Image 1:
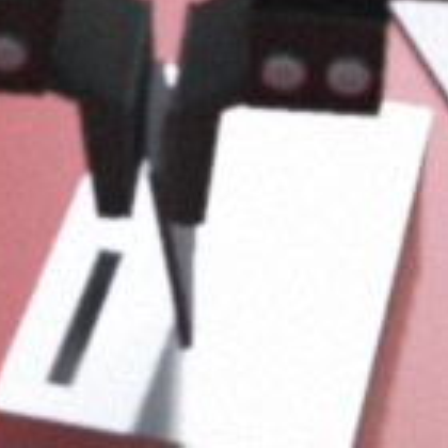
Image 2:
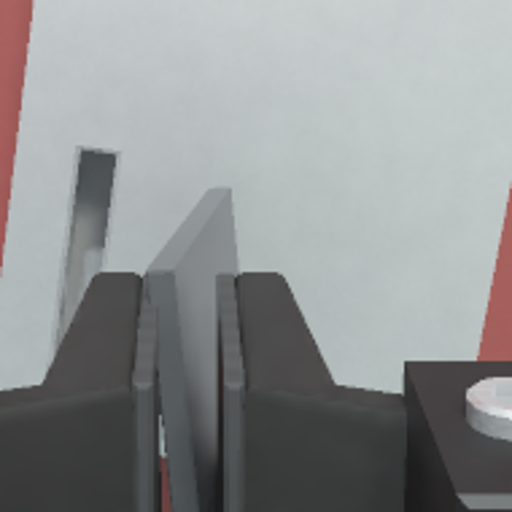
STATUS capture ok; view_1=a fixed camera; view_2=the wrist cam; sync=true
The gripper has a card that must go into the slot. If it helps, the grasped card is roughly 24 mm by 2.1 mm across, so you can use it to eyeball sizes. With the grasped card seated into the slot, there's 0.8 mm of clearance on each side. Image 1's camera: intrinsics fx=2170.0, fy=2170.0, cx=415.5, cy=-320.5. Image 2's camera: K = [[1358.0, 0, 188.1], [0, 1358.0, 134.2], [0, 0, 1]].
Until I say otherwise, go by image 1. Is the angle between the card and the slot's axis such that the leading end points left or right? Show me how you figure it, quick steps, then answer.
Leading end at (189, 288)
30 mm back along its center line: (157, 125)
If it were straight, that would be at (193, 132)
The difference has a component of 35.4 px left
At about 7.45 px/mm, that's 35.4 / 7.45 = 4.8 mm
Its rear end leans asin(4.8 / 30) = 9° that way, so its leading end points right
Answer: Right
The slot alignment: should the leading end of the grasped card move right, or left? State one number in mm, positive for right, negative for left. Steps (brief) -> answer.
Leading end at (189, 288), slot at (86, 315)
Gap along the axis ≈ 8.1 mm
Pushed straight in, it lands at (188, 327)
Its miss has a component of 102.9 px right
Scale that way ≈ 7.0 px/mm
Offset = 102.9 / 7.0 = 14.7 mm
Answer: -14.7
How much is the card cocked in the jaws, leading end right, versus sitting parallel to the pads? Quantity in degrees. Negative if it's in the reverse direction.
9
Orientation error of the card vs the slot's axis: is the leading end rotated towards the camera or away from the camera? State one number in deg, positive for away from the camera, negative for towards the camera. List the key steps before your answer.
Leading end at (189, 288)
30 mm back along its center line: (157, 125)
If it were straight, that would be at (193, 132)
The difference has a component of 10.1 px away from the camera
At about 5.22 px/mm, that's 10.1 / 5.22 = 1.9 mm
Its rear end leans asin(1.9 / 30) = 4° that way, so its leading end points towards the camera
Answer: -4
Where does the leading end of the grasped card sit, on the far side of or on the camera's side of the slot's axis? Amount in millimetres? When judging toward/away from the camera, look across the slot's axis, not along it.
Camera's side, 3.0 mm
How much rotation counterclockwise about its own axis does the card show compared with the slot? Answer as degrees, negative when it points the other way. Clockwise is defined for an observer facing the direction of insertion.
14
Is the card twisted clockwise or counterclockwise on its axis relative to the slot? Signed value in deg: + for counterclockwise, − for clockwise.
14
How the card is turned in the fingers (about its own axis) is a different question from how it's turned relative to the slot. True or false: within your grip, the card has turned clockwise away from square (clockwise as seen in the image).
False
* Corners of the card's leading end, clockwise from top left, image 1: (184, 230), (198, 228), (195, 350), (180, 352)
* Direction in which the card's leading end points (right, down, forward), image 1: [0.10, 0.87, 0.48]
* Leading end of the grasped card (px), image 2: (232, 309)
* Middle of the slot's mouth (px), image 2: (82, 274)
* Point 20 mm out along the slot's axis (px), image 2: (66, 342)
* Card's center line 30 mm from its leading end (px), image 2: (180, 420)
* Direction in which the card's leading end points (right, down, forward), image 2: [0.16, -0.15, 0.98]
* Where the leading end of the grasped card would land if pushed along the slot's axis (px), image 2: (229, 284)
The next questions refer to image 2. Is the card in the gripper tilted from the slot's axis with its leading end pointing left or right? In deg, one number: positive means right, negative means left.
10
